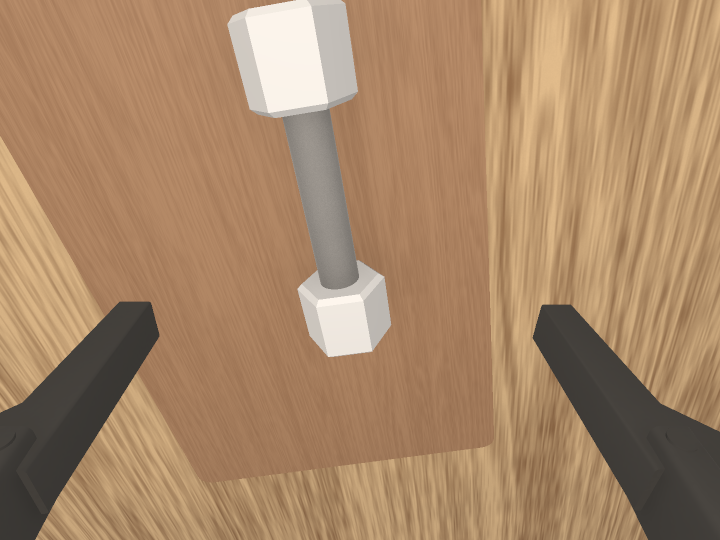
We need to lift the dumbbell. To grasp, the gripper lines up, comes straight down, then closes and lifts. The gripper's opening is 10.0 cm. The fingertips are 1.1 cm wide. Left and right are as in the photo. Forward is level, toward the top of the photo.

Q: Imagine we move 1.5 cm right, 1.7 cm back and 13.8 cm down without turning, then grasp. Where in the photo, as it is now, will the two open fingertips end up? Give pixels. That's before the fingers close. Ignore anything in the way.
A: (288, 198) and (464, 201)

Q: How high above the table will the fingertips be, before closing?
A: 1.8 cm

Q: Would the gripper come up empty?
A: No

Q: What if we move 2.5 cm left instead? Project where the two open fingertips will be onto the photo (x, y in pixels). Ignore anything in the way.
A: (56, 320) and (441, 323)

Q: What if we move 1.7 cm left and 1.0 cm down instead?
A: (108, 299) and (464, 302)
